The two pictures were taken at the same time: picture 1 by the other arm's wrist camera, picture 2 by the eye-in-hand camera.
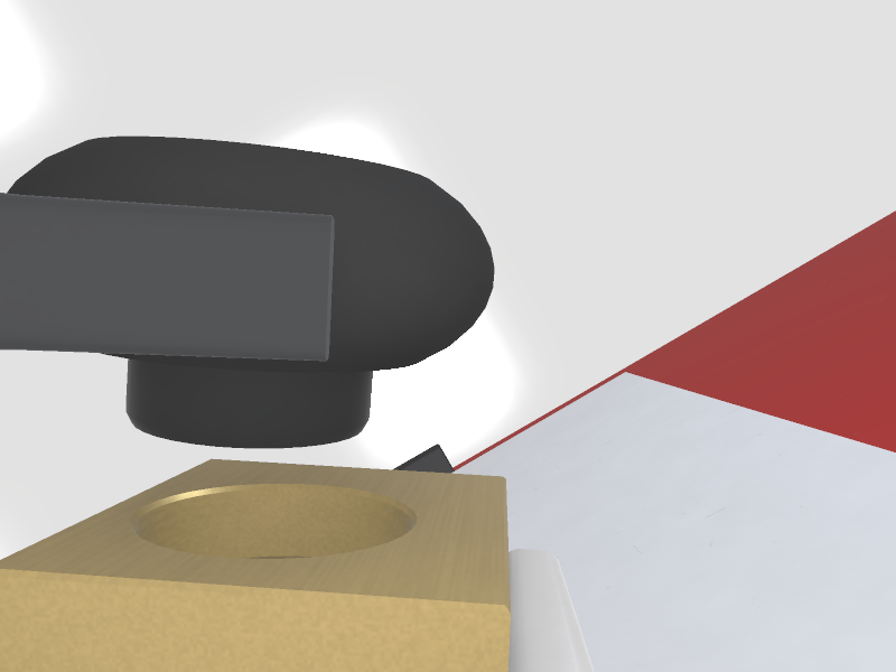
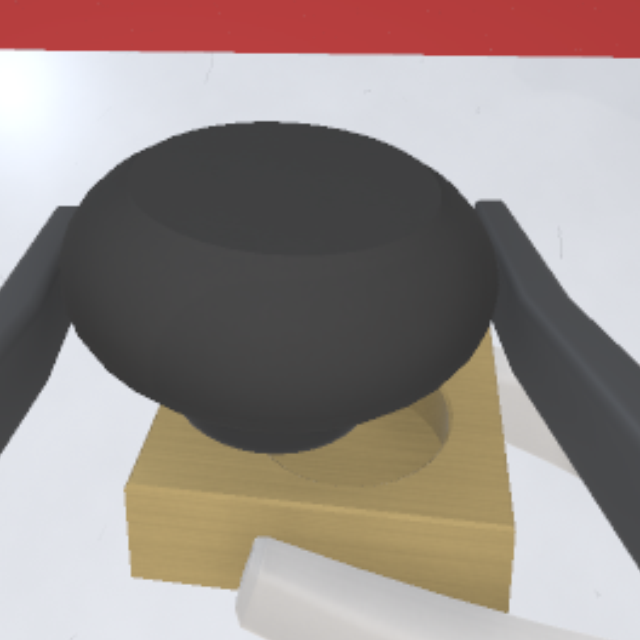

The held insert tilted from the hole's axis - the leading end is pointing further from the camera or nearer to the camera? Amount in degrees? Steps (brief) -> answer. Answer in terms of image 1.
If it were straight, the held insert would be seen about 82° from end-on
It's seen about 78° from end-on
Its tail end leans 82 - 78 = 4° nearer to the camera, so its leading end points further from the camera
Final answer: 4° further

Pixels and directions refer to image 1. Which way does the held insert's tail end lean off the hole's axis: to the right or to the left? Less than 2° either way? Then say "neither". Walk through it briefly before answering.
Leading end at (251, 421)
30 mm back along its center line: (266, 181)
If it were straight, that would be at (261, 183)
The difference has a component of 5.7 px to the right
At about 8.29 px/mm, that's 5.7 / 8.29 = 0.7 mm
Its tail end leans asin(0.7 / 30) = 1° that way, so its leading end points to the left
Final answer: neither

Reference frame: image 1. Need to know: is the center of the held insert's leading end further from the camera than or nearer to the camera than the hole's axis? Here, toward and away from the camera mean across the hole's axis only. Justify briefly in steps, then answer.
Image 1: leading end at (251, 421), hole at (279, 514)
Image 2: leading end at (272, 381), hole at (349, 404)
Let g be the gap along the axis, d the offset away from image 1's camera, and s the offset to the right in image 1
s ≈ -3.6 mm
In image 1 it looks 11.5 mm out along the axis: 0.97 g + 0.26 d + 0.01 s = 11.5
In image 2 it looks -10.8 mm across the axis (right is positive): -0.97 d - 0.23 s = -10.8
Solving: g = 8.7 mm, d = 12.0 mm
Final answer: further
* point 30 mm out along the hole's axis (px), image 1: (290, 247)
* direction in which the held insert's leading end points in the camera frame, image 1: [-0.08, 0.99, 0.09]
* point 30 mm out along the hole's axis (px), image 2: (351, 228)
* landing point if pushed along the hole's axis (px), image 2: (273, 431)
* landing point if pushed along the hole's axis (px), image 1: (248, 490)

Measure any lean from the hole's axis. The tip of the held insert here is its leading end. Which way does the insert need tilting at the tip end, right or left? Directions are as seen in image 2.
Right

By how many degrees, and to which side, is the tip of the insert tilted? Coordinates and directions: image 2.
4° to the left
